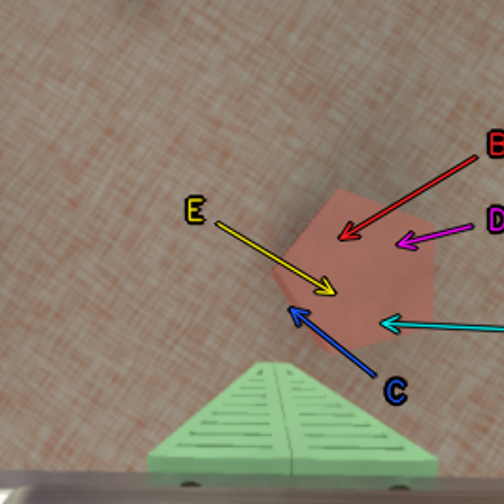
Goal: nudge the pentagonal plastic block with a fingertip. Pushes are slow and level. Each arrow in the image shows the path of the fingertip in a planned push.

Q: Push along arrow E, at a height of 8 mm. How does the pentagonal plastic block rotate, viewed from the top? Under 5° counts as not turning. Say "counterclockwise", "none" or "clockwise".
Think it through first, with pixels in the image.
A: The push goes from [217, 223] to [333, 293].
In the image, it goes mostly right.
The center of mass is at [353, 273]. Projected to the push's height, it's at [349, 274].
The push's line passes below the center of mass.
Pushing right, below the center of mass, turns it counterclockwise.
Answer: counterclockwise
